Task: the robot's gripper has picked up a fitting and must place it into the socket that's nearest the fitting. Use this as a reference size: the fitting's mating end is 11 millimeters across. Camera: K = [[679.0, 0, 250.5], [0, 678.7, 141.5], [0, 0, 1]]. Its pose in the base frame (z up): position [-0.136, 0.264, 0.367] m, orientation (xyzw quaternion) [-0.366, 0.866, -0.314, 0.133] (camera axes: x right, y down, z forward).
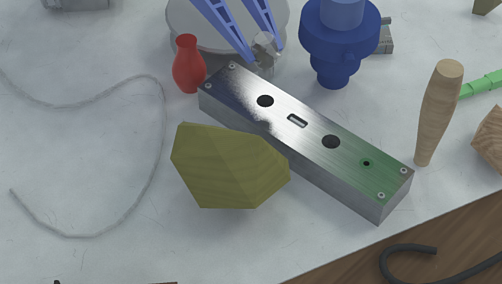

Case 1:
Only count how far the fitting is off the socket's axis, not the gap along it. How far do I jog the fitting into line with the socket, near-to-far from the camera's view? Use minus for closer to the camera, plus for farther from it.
-1.5 mm
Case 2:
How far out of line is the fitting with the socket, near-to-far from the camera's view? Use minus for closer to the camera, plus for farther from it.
+1.5 mm
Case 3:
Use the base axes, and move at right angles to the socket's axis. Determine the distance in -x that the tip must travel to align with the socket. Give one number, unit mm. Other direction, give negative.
0.7
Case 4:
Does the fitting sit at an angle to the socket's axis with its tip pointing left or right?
right
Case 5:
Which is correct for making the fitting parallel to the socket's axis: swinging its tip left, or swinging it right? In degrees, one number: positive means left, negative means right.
4
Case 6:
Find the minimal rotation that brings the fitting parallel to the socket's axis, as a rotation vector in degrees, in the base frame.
[5, -1, 0]
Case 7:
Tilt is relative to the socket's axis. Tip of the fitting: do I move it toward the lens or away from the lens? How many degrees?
Toward the lens, 3°
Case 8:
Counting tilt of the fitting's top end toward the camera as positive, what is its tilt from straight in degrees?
3°
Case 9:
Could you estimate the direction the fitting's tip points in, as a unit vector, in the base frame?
[-0.01, -0.09, -1.00]
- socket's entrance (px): (265, 100)
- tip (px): (266, 73)
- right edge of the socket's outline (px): (274, 101)
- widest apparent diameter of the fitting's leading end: 16 px
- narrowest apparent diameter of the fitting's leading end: 11 px
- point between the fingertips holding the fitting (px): (266, 55)
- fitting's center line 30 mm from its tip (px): (264, 41)
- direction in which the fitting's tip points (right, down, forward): [0.07, 0.59, 0.80]
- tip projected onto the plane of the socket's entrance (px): (265, 99)
